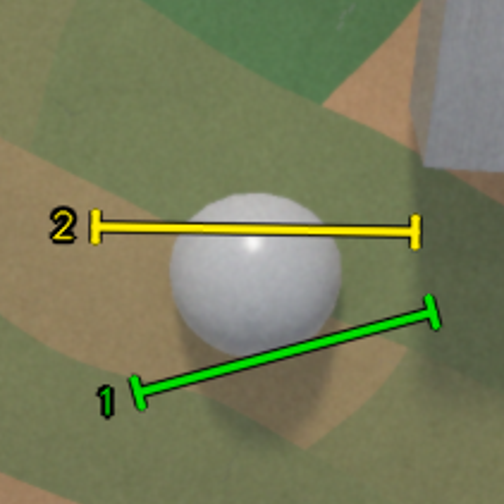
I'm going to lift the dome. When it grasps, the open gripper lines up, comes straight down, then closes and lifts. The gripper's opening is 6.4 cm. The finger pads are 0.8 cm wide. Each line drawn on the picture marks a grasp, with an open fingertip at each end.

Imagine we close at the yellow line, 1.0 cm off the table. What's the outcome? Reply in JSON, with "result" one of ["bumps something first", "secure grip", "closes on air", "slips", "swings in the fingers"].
{"result": "slips"}
